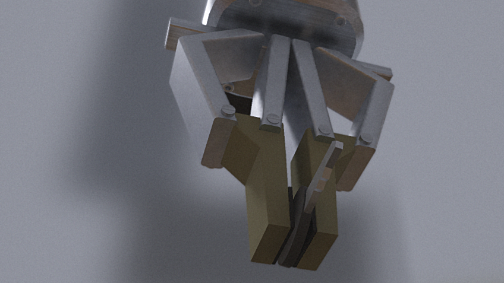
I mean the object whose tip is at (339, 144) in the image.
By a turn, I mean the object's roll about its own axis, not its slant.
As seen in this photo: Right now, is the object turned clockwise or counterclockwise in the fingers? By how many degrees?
clockwise, 10 degrees
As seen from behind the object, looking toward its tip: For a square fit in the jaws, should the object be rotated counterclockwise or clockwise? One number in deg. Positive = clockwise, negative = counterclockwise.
10
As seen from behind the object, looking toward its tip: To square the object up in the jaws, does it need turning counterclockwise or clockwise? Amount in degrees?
clockwise, 10 degrees
